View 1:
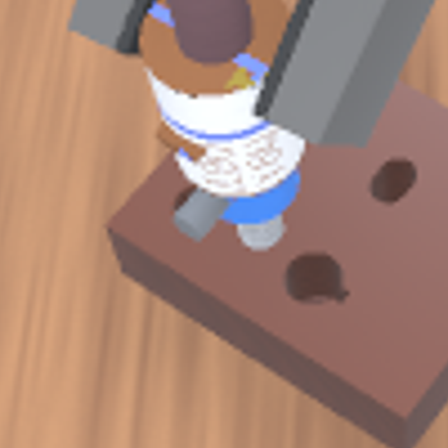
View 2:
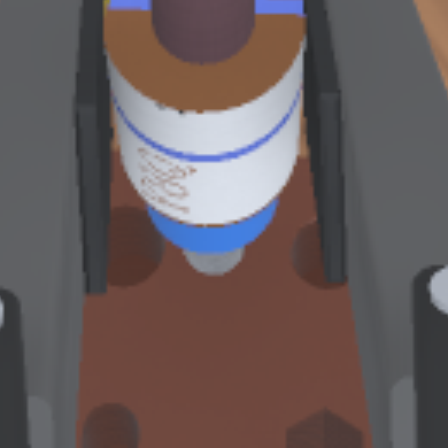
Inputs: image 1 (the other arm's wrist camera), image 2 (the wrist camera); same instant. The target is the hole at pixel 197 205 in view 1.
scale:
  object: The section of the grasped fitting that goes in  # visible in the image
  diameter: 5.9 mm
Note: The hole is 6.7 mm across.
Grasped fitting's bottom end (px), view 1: (261, 230)
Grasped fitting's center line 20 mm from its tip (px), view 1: (242, 150)
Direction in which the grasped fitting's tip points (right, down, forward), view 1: [0.03, 0.46, 0.89]
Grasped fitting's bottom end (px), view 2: (214, 245)
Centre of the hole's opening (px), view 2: (326, 253)
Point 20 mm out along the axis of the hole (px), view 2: (328, 167)
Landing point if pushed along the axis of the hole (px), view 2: (215, 256)
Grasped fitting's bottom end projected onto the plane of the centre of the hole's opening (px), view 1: (263, 241)

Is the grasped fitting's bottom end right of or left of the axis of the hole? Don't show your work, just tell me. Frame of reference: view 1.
Right

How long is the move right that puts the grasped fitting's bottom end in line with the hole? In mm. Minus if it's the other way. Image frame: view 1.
-7.7

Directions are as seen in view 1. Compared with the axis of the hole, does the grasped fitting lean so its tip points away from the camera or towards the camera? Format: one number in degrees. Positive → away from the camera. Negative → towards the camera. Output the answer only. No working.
+1

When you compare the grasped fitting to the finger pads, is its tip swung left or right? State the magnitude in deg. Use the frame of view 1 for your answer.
0 deg

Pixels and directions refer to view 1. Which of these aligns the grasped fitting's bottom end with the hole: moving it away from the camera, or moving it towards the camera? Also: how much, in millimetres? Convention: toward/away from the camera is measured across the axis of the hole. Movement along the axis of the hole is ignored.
7.5 mm away

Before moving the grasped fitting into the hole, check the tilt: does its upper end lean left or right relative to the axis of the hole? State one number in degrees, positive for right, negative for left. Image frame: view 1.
-2

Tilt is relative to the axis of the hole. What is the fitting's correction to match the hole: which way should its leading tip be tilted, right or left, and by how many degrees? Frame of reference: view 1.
Left, 2 degrees
